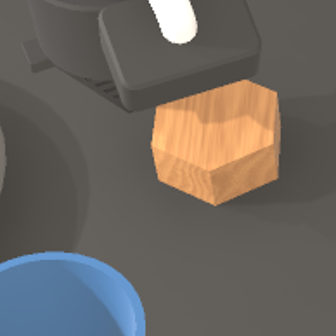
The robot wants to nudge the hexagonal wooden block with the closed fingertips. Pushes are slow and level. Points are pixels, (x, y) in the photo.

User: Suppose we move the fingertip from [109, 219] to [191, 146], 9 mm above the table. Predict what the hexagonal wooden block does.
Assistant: It slides, and turns clockwise by about 10° (seen from above).
